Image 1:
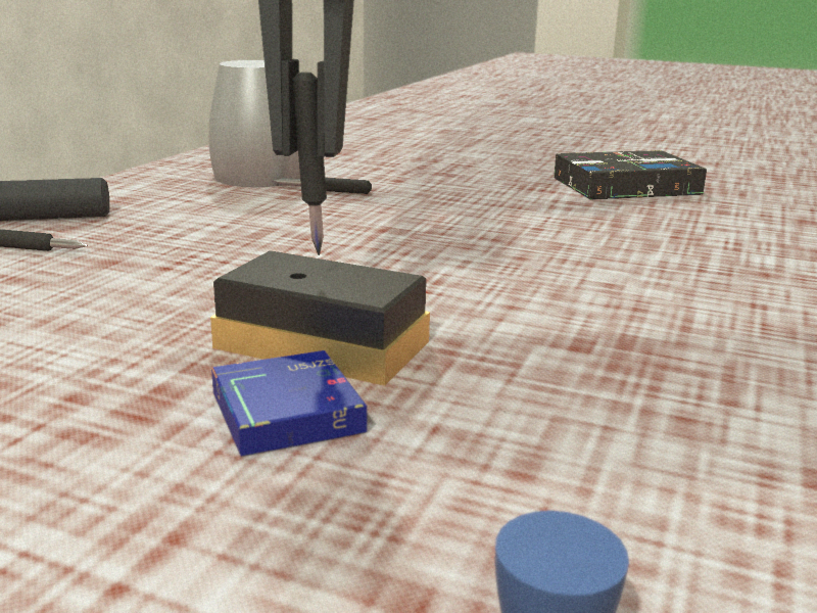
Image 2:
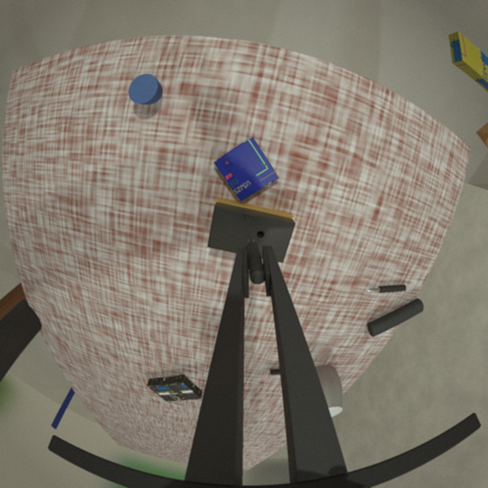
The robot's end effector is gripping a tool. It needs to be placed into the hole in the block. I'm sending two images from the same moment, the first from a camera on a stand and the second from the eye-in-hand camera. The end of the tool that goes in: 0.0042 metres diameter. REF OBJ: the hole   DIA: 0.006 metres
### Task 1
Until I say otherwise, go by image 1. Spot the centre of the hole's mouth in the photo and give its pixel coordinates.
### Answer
(298, 276)

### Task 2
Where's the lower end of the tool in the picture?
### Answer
(318, 255)

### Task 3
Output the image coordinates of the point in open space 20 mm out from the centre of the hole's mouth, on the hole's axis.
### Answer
(296, 220)

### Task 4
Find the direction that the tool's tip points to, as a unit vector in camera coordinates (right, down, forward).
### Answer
[0.04, 0.93, 0.37]

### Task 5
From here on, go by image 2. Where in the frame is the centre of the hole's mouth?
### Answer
(260, 234)

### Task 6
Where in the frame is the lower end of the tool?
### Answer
(250, 236)

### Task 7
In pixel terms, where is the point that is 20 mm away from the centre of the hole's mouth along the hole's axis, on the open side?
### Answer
(262, 244)

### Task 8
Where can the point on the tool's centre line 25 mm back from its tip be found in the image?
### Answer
(253, 250)

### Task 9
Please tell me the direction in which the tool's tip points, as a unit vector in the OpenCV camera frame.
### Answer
[-0.04, -0.39, 0.92]

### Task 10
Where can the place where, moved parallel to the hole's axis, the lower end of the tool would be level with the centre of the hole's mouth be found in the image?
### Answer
(250, 232)

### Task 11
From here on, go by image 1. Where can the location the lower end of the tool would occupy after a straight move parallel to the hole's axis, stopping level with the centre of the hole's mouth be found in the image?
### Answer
(319, 279)

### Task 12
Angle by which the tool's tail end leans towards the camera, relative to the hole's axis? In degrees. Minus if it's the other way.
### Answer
-0.5

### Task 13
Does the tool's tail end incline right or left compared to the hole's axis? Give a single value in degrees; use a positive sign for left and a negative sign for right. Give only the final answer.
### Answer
3.2

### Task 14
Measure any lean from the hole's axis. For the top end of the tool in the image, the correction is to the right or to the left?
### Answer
right

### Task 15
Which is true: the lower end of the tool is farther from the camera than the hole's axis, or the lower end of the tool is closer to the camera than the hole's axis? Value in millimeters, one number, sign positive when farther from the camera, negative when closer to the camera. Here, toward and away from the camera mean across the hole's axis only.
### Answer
-3.7

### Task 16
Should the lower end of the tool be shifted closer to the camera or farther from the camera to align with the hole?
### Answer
farther
